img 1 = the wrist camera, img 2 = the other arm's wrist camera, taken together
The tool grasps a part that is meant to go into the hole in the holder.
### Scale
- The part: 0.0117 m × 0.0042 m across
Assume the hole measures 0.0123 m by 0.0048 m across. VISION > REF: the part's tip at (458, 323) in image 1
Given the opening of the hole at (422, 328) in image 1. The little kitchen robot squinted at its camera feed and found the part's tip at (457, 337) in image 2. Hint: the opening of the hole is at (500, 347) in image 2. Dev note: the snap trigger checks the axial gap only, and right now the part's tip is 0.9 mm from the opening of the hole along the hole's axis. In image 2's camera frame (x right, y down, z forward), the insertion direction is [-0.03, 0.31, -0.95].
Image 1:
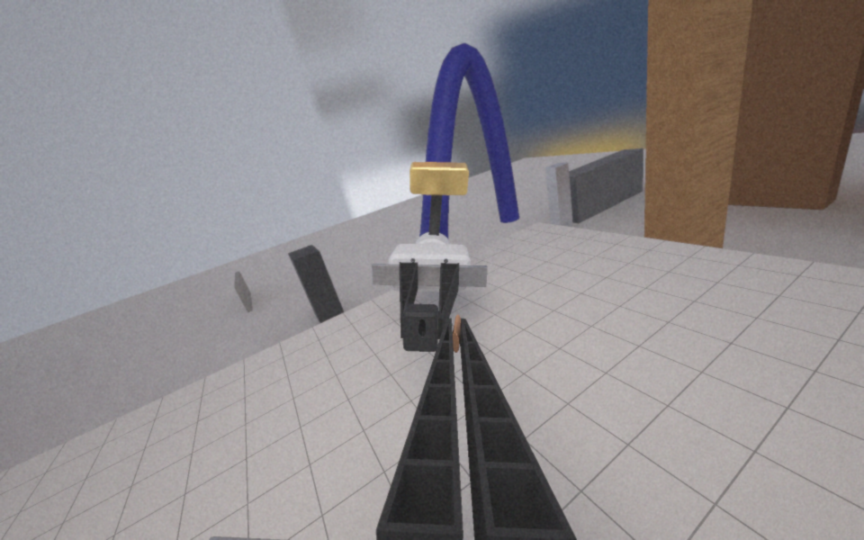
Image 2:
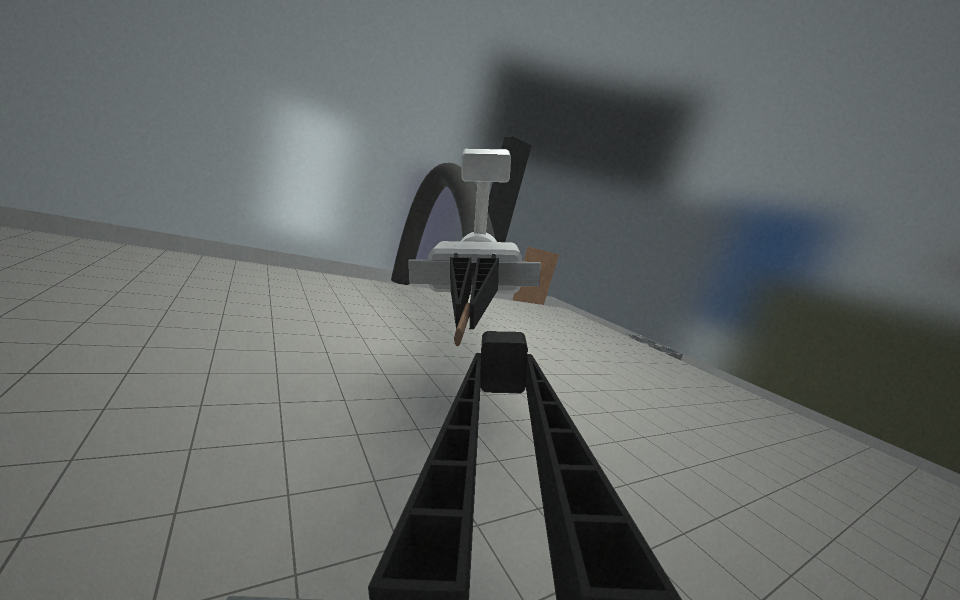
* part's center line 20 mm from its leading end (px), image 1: (456, 334)
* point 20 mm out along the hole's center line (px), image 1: (419, 344)
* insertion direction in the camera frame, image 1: [0.04, -0.29, 0.96]
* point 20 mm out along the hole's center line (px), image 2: (499, 332)
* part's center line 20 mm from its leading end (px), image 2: (464, 320)
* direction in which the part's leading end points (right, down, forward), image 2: [-0.13, 0.42, -0.90]
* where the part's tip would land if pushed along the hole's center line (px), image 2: (457, 338)
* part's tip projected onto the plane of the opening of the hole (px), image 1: (458, 322)
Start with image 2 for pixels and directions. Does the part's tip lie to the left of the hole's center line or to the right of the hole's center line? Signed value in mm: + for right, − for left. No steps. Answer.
-23
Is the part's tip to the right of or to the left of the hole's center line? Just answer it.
left
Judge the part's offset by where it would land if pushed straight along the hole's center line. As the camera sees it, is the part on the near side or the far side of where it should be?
the near side
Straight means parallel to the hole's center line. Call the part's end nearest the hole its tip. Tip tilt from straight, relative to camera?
7° away from the camera.
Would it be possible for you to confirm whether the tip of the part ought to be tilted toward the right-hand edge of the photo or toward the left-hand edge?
It ought to be tilted toward the right-hand edge.
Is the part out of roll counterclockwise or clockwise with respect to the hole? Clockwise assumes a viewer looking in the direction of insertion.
counterclockwise
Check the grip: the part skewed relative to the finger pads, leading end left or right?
left
